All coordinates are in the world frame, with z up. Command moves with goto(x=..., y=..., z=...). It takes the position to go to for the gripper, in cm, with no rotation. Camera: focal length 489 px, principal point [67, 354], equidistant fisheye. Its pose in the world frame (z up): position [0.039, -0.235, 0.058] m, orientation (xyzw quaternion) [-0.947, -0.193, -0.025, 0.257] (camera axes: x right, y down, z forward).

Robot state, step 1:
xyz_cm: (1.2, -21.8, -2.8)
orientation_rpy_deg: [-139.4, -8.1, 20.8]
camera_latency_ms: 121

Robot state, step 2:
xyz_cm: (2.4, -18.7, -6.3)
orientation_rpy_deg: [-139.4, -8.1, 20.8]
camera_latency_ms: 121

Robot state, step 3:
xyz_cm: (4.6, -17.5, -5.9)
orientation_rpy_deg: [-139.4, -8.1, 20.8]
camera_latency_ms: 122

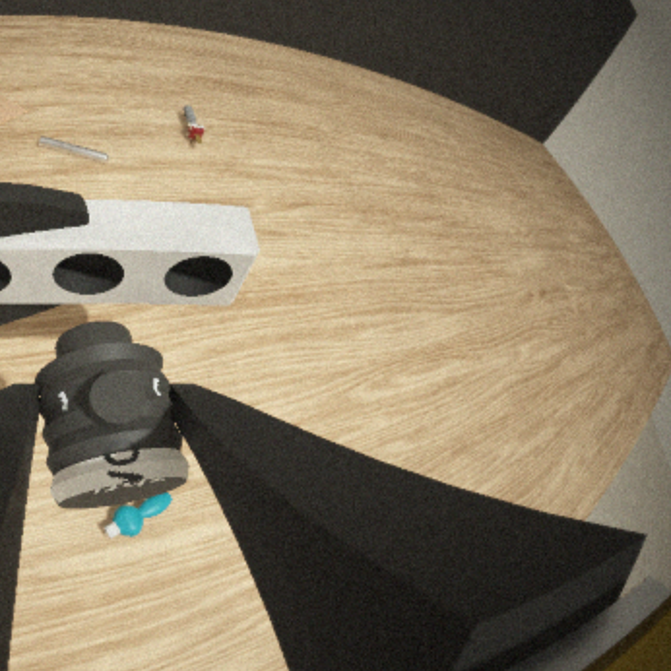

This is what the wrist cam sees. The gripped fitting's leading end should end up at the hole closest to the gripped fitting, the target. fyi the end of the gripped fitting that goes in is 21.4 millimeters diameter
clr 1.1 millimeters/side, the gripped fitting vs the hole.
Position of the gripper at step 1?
(1.2, -21.8, -2.8)
